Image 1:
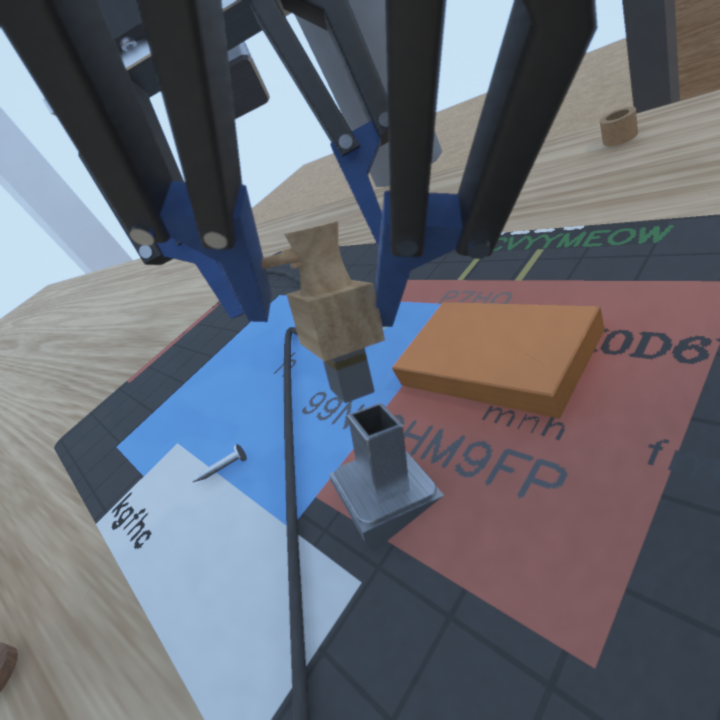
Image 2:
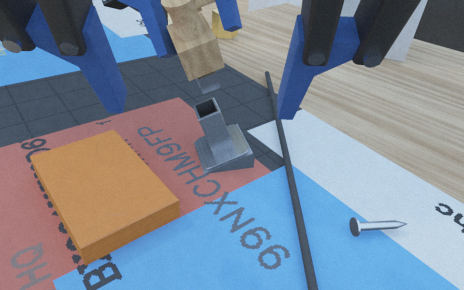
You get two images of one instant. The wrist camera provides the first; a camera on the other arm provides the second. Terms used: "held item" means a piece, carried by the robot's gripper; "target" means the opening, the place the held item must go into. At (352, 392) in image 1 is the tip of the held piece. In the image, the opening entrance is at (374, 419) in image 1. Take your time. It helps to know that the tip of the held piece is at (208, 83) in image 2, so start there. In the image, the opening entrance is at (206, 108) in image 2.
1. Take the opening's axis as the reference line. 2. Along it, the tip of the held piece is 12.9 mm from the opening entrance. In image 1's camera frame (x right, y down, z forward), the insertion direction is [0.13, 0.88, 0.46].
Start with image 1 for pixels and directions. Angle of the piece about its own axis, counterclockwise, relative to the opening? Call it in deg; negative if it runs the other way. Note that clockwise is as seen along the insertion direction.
0
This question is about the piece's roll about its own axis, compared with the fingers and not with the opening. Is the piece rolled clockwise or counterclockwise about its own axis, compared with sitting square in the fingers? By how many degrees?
22° counterclockwise
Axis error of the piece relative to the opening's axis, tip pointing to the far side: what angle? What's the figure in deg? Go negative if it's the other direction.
-10
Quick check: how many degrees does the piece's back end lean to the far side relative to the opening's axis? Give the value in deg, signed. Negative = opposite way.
10
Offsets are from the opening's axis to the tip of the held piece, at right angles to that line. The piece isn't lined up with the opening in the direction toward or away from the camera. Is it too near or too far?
Too near
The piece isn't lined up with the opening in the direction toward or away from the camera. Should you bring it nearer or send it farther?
Farther
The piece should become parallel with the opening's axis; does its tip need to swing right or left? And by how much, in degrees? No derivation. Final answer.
4° left
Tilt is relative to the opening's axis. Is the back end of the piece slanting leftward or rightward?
It slants leftward.
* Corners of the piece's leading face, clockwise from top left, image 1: (331, 391), (358, 381), (374, 392), (345, 403)
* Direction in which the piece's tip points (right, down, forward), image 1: [0.22, 0.92, 0.31]
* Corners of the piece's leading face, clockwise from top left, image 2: (197, 80), (213, 73), (220, 87), (203, 94)
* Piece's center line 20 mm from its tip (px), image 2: (197, 52)
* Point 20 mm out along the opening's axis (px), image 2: (193, 77)
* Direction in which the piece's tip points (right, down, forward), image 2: [0.21, 0.60, 0.77]
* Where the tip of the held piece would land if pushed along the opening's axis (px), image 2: (215, 103)
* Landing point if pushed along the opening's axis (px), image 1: (358, 426)
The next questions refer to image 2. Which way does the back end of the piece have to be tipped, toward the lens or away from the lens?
Away from the lens
